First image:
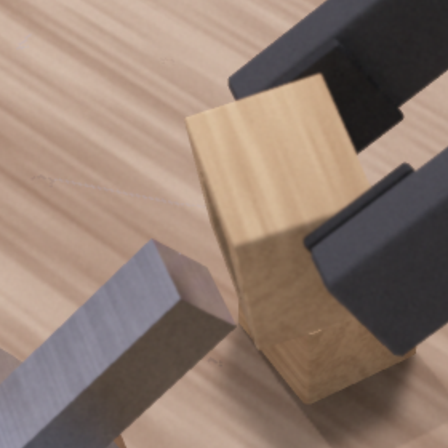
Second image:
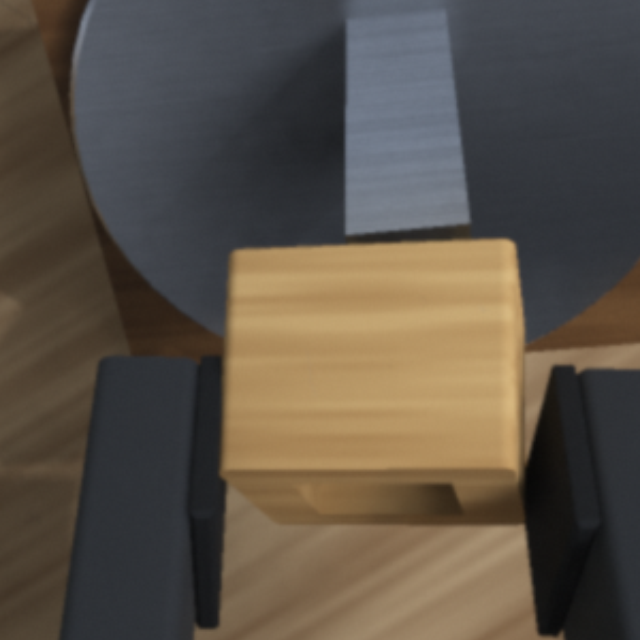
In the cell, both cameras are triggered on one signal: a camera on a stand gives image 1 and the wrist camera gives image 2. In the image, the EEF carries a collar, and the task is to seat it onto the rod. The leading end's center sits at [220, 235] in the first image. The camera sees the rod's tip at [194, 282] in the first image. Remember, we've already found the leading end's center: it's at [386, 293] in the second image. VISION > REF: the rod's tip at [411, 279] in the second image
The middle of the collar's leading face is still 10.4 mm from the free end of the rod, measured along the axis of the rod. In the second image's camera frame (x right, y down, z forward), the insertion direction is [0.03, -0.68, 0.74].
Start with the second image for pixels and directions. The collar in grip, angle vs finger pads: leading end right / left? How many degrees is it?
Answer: right, 1°
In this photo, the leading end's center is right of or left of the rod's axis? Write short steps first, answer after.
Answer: Leading end at [386, 293], rod at [411, 279]
Gap along the axis ≈ 10.4 mm
Pushed straight on, it lands at [385, 235]
Its miss has a component of 25.0 px left
Scale that way ≈ 9.24 px/mm
Offset = 25.0 / 9.24 = 2.7 mm
Answer: left
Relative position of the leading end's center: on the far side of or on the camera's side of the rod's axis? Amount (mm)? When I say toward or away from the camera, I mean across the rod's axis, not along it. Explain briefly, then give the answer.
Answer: The second image: leading end at [386, 293], rod at [411, 279]
The first image: leading end at [220, 235], rod at [194, 282]
Let g be the gap along the axis, d the offset away from the second image's camera, and s the offset to the right in the second image
s ≈ -2.7 mm
In the second image it looks 1.3 mm out along the axis: 0.59 g + 0.81 d + 0.01 s = 1.3
In the first image it looks 7.7 mm out along the axis: 0.94 g + 0.23 d + 0.24 s = 7.7
Solving: g = 10.3 mm, d = -5.9 mm
Answer: camera's side, 5.9 mm
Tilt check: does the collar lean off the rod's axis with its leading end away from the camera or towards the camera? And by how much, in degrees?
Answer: towards, 33°
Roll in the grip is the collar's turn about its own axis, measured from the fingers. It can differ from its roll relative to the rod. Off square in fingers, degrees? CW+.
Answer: -13°
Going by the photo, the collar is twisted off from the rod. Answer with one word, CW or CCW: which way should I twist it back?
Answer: CW
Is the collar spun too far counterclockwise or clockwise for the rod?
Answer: Counterclockwise
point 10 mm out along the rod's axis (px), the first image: [239, 239]
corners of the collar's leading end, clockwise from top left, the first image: [182, 114], [233, 250], [258, 354], [209, 221]
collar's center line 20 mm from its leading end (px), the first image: [348, 193]
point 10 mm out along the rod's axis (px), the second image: [415, 336]
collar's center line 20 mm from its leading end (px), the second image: [382, 486]
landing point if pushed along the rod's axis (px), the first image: [173, 280]
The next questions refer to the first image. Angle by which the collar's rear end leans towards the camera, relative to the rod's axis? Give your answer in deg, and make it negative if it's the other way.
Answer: -22
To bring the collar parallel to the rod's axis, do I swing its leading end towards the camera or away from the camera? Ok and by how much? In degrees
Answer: away, 22°
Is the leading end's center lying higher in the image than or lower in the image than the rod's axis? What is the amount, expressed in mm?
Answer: higher, 2.4 mm
